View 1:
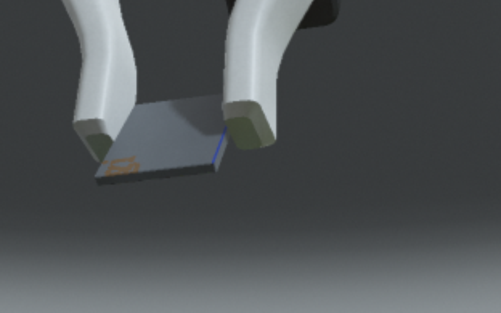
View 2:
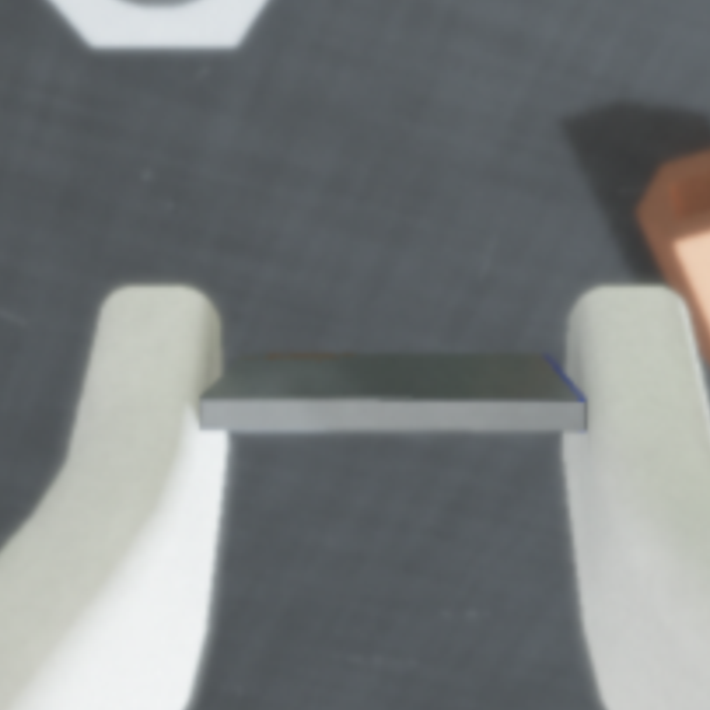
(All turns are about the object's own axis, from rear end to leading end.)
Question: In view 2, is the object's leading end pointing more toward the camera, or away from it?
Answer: Away

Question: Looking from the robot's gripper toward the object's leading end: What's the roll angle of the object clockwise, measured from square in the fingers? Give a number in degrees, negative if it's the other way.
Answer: 0
